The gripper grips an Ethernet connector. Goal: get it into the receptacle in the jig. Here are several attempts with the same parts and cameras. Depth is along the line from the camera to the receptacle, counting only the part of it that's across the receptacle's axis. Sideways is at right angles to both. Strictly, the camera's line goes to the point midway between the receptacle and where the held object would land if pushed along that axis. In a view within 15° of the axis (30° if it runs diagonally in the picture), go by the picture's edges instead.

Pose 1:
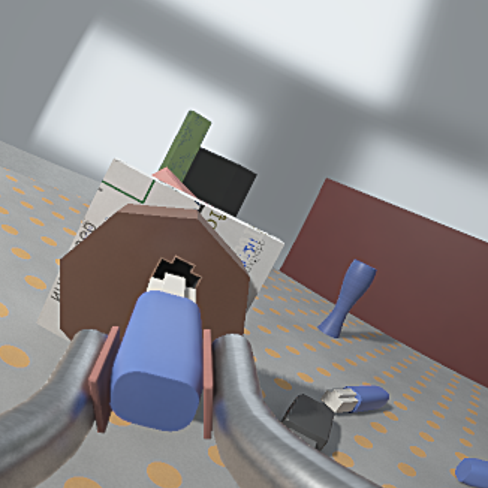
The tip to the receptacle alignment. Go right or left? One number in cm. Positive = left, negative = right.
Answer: -0.1
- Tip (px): [169, 294]

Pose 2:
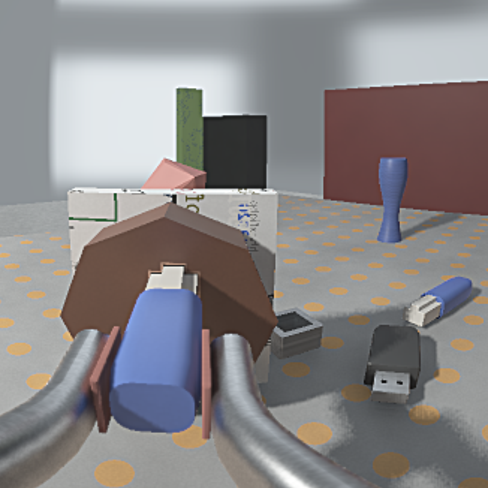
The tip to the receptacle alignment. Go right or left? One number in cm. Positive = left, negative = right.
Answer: 0.0
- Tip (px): [174, 285]

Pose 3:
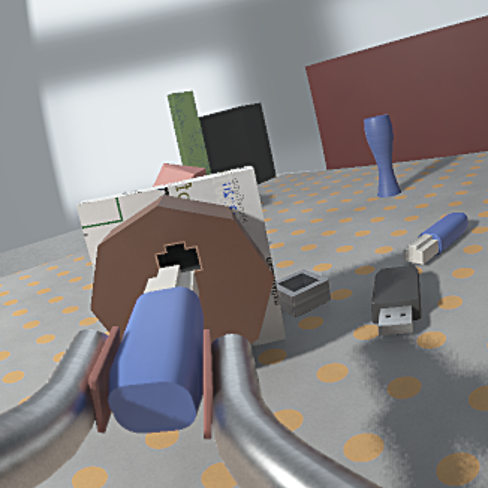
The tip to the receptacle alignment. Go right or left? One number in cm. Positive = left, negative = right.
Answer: 0.0
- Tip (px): [174, 285]

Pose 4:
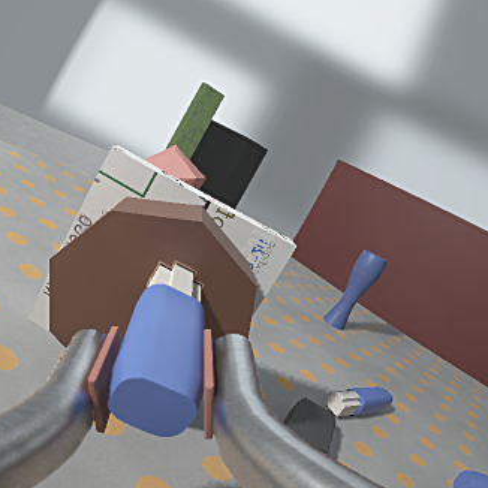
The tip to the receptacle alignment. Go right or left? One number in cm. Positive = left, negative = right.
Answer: 0.0
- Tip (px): [174, 285]

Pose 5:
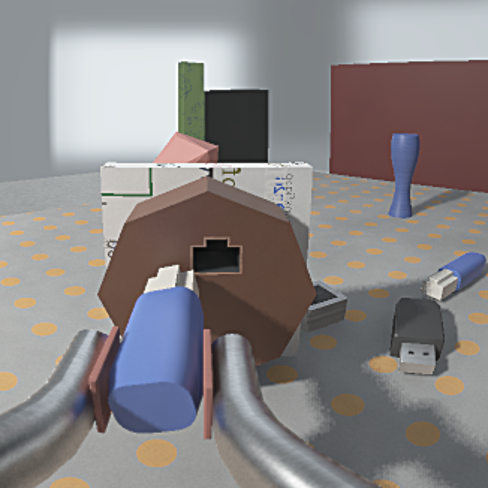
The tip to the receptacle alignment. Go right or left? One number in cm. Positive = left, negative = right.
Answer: -1.0
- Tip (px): [174, 285]

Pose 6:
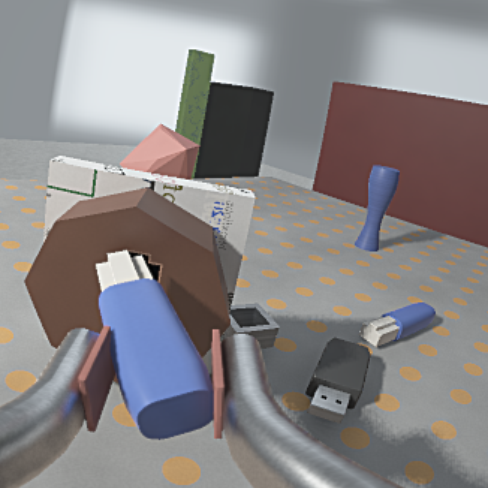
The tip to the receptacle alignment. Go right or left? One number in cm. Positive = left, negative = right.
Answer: -0.4
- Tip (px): [120, 270]

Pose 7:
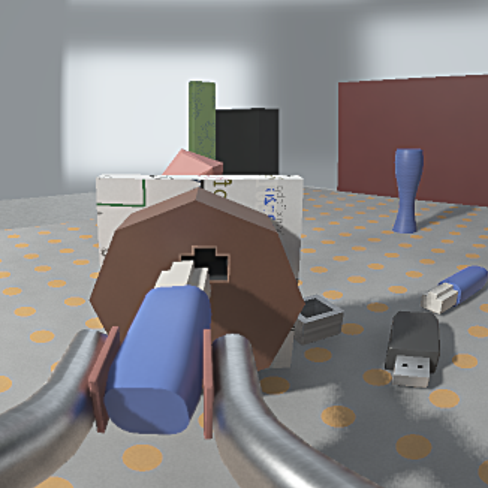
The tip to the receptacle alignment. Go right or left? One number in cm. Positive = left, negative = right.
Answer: -0.4
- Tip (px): [186, 280]

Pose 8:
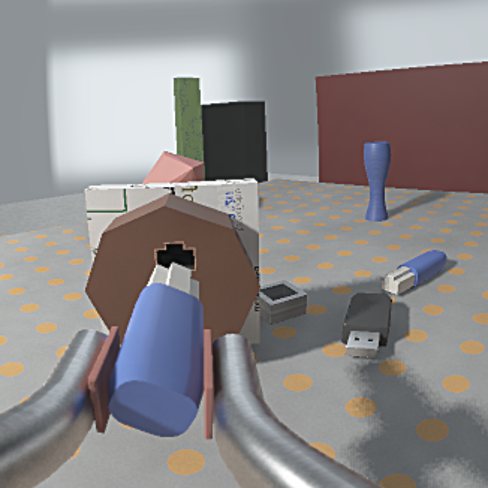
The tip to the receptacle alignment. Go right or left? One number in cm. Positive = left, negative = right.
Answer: 0.1
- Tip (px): [173, 283]
